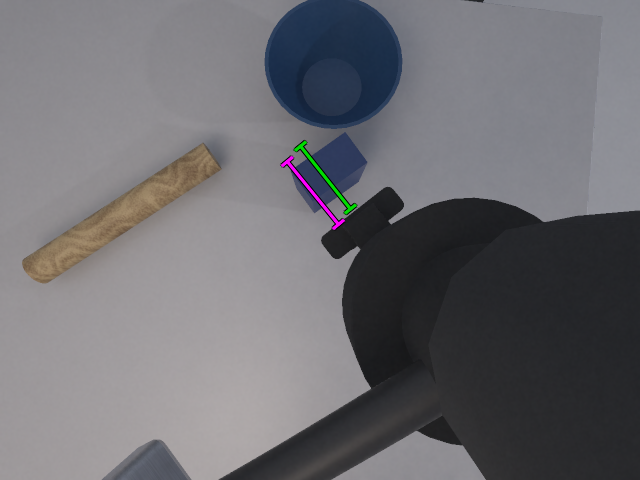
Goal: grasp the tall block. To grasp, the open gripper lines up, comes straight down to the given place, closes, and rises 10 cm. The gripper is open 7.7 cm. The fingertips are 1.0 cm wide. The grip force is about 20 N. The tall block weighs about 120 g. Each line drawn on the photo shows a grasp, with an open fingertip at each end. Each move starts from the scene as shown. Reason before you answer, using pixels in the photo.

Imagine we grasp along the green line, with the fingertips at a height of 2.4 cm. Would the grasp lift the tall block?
Open fingertips: (300, 146) and (350, 209)
Way in: clear.
The fingers overlap it by 5.0 cm from their tips.
Width at the pads: 3.1 cm
Once gripped, the pads press on it head-on.
Weight: about 120 g
Center of mass: (328, 176), 0.1 cm horizontally from the middle of where it's gripped
The pads can hold that.
Answer: Yes.

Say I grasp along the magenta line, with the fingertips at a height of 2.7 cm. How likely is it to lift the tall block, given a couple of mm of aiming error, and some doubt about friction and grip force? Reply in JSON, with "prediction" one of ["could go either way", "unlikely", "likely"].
Open fingertips: (287, 161) and (338, 224)
Way in: clear.
The fingers overlap it by 4.8 cm from their tips.
Width at the pads: 3.1 cm
Once gripped, the pads press on it head-on.
Weight: about 120 g
Center of mass: (328, 176), 1.9 cm horizontally from the middle of where it's gripped
The pads can hold that.
Answer: {"prediction": "likely"}
